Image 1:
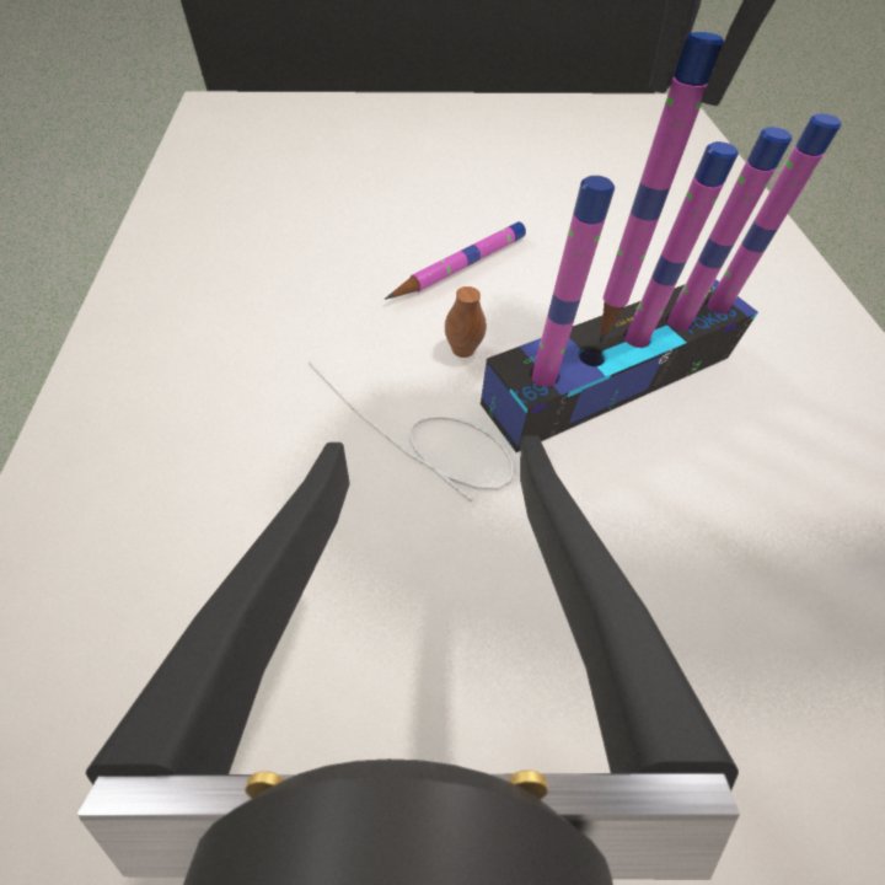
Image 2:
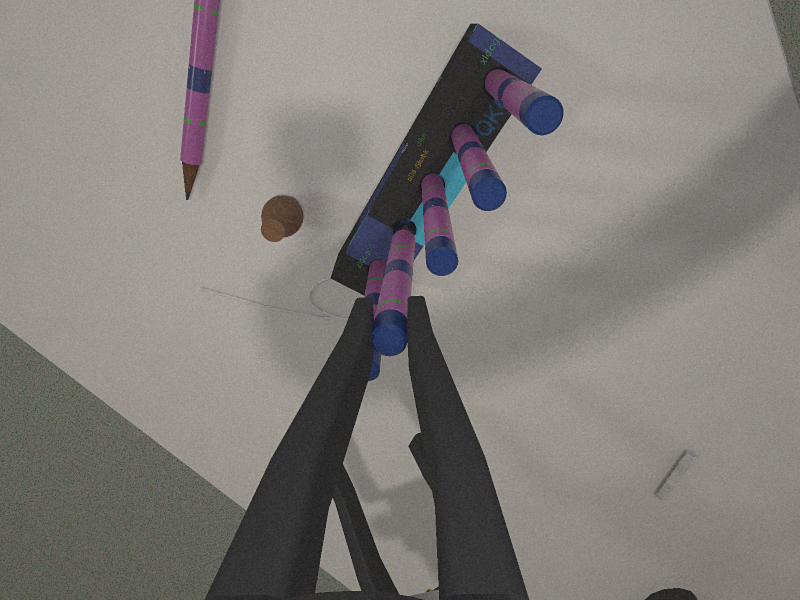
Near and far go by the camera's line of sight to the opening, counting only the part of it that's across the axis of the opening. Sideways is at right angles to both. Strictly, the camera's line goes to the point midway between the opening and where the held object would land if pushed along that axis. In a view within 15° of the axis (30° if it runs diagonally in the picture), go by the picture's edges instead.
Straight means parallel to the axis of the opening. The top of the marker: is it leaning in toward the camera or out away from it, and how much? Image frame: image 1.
Out away from the camera, 4 degrees
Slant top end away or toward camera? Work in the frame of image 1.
toward
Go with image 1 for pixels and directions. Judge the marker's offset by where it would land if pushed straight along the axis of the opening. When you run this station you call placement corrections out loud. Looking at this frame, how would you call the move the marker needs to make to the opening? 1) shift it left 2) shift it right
1
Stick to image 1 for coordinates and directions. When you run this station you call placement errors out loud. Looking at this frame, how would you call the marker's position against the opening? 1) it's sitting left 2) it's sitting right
2
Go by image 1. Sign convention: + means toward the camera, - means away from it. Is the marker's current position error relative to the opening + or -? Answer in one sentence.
The error is -.
